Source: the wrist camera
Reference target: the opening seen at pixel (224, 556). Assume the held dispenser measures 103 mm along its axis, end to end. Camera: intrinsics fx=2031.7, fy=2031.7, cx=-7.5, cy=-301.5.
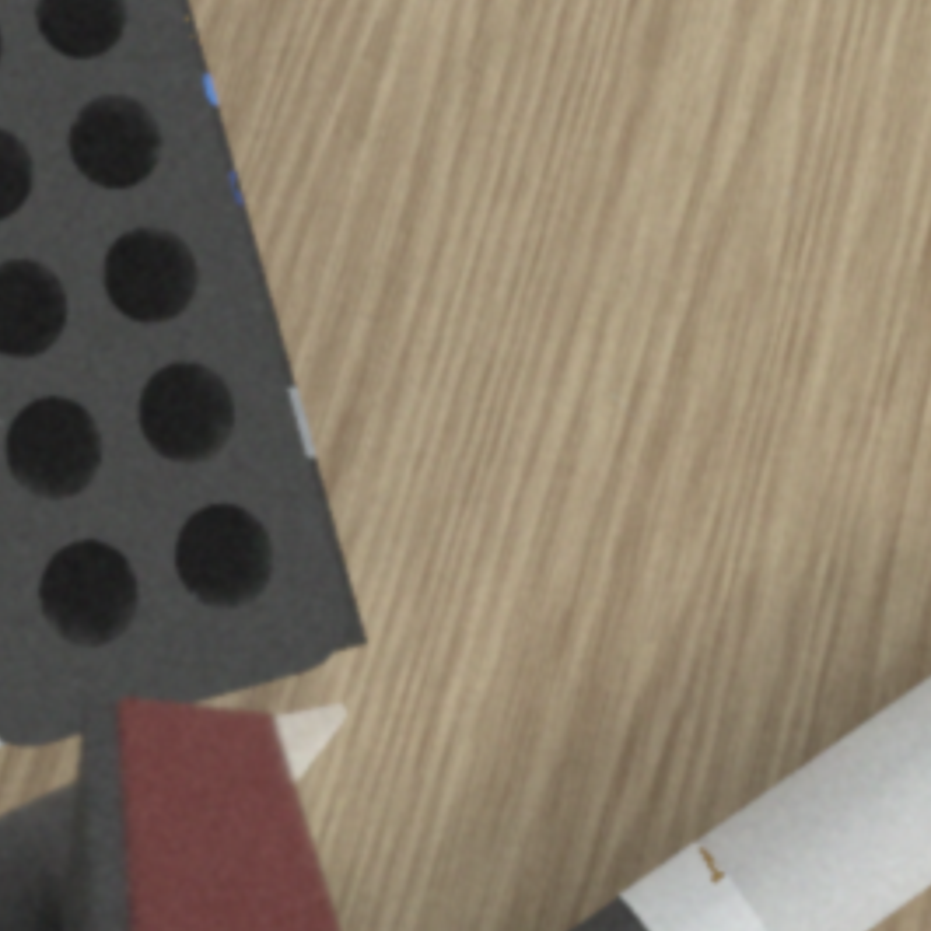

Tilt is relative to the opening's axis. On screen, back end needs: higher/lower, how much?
Lower, 4°

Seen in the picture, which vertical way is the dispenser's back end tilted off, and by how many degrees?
Up, 4°

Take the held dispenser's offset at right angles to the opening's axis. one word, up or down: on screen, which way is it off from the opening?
down

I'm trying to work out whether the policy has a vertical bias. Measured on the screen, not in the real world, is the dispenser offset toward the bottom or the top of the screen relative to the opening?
Bottom

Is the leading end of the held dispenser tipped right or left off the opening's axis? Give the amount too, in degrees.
18° right

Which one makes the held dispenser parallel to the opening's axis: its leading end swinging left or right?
Left

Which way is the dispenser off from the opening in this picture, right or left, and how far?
Right, 4.8 mm
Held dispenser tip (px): (339, 712)
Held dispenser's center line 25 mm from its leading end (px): (281, 748)
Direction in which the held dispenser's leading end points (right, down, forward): [0.29, 0.35, 0.89]
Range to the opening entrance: 19.5 cm
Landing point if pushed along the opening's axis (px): (281, 651)
